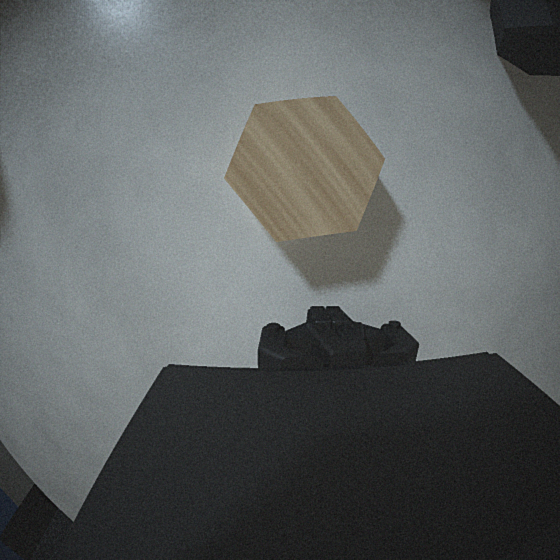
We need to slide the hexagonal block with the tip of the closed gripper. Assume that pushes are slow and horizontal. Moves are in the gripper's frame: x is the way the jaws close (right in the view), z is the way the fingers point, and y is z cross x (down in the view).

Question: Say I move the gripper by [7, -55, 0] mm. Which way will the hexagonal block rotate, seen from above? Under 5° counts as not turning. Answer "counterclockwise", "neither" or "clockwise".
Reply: counterclockwise

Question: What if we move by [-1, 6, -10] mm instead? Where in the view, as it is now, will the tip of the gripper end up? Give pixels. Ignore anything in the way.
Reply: [322, 355]
